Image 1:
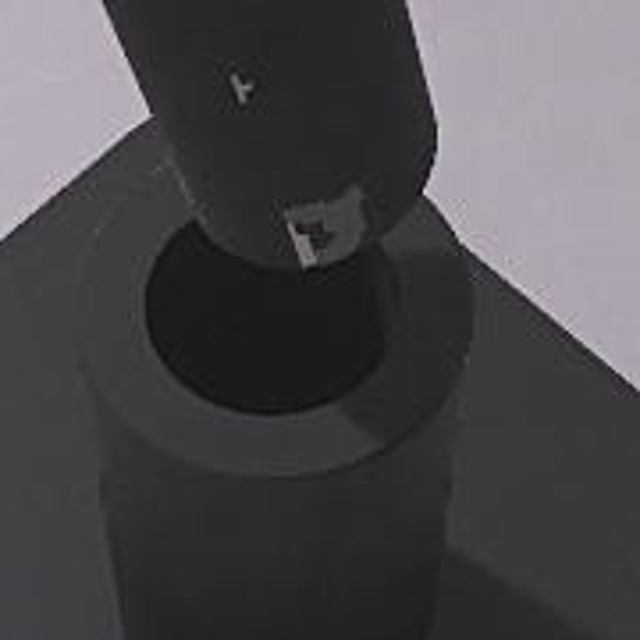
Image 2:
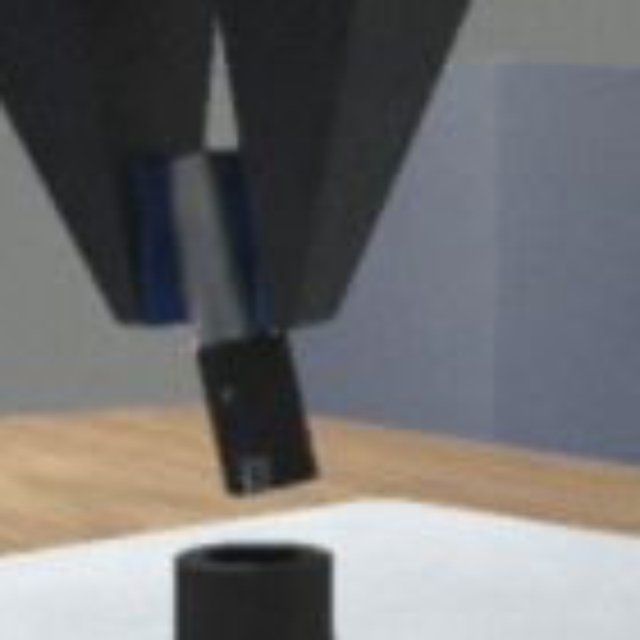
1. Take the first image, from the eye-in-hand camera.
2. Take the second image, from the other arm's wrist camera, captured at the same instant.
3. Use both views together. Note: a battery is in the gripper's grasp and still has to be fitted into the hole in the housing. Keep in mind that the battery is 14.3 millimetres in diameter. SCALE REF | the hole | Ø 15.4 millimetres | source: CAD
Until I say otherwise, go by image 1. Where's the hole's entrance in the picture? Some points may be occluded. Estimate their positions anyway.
[272, 302]
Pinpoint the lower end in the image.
[311, 160]
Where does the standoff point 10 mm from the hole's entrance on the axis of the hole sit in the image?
[270, 197]
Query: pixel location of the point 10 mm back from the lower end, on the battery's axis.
[270, 38]
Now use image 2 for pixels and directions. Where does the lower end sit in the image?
[273, 488]
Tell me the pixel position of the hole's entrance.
[253, 555]
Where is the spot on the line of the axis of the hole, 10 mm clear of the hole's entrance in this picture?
[252, 489]
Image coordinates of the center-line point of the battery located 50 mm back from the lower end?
[201, 159]
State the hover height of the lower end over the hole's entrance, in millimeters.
9.8 mm
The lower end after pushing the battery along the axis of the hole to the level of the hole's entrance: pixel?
[274, 553]
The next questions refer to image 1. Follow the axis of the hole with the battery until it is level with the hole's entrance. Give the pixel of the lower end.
[310, 266]
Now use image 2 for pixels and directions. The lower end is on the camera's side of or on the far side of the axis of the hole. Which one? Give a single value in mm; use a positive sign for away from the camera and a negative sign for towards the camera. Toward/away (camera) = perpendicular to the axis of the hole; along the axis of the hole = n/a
1.1
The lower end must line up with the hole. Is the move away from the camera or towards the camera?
towards
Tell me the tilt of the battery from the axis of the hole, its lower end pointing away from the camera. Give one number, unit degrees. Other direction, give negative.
-6
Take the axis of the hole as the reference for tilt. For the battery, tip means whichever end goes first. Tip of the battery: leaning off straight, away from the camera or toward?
Toward
